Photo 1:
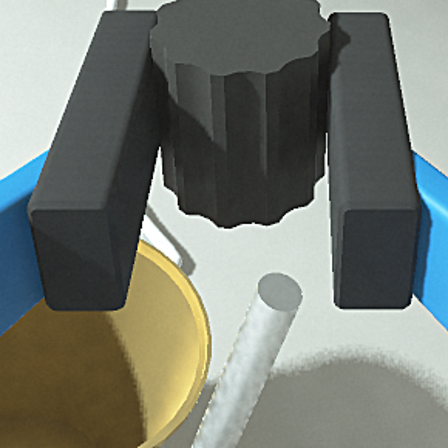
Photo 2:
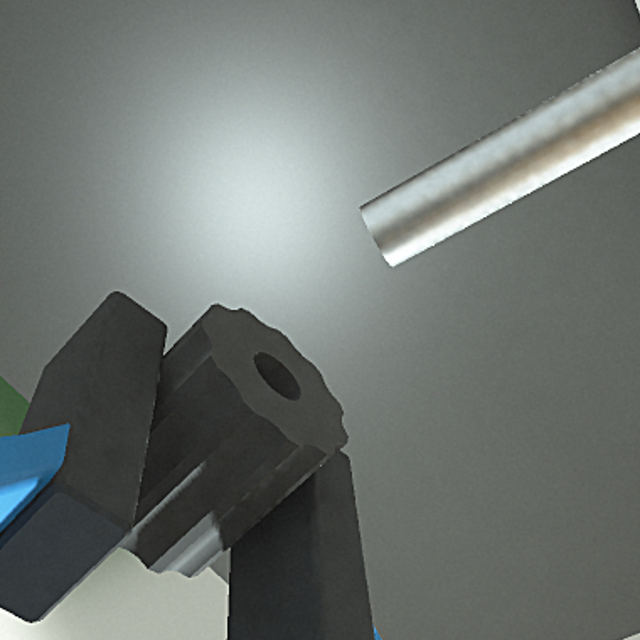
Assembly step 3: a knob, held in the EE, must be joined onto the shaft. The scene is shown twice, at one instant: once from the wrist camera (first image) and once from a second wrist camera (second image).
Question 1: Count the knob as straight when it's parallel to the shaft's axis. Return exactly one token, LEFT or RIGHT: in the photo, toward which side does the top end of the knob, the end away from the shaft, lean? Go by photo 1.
LEFT
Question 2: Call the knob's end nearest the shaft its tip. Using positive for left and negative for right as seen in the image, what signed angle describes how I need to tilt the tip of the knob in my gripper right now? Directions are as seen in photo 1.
16°
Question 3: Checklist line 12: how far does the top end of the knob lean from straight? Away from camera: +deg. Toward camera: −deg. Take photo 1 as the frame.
-5°
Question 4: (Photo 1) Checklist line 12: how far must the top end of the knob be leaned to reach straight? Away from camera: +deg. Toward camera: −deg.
5°
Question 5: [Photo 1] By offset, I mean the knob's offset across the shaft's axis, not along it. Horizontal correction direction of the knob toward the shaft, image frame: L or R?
R
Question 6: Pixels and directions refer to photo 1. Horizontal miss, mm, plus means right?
-10 mm
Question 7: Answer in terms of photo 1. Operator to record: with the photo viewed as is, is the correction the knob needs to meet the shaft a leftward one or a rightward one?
Rightward
